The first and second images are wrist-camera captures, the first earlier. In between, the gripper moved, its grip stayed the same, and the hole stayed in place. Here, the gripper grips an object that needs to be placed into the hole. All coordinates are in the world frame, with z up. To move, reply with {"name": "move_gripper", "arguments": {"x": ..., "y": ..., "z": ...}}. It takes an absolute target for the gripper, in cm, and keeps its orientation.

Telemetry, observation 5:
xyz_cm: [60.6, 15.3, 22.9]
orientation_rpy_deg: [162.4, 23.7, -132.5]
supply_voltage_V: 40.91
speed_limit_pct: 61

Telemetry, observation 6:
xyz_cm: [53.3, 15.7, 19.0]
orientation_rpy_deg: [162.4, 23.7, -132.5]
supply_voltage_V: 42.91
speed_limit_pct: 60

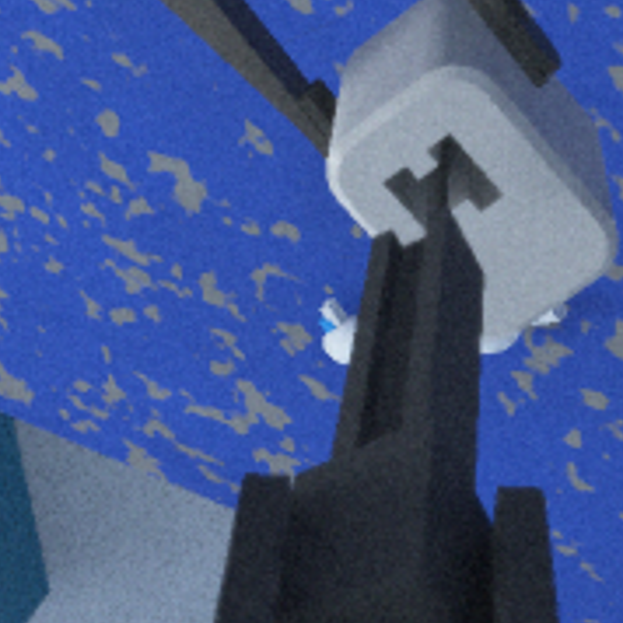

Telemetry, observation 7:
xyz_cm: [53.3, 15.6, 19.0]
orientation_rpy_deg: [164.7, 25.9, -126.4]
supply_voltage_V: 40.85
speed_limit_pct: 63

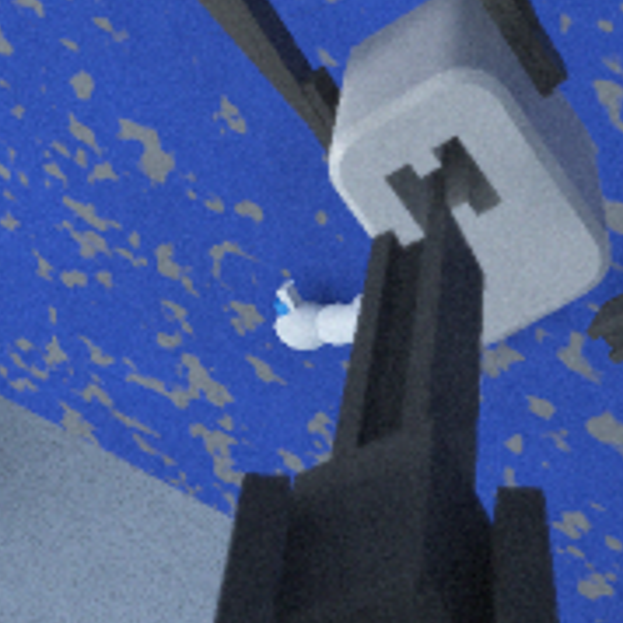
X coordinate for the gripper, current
53.3 cm
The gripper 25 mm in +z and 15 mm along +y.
{"name": "move_gripper", "arguments": {"x": 53.3, "y": 17.1, "z": 21.5}}
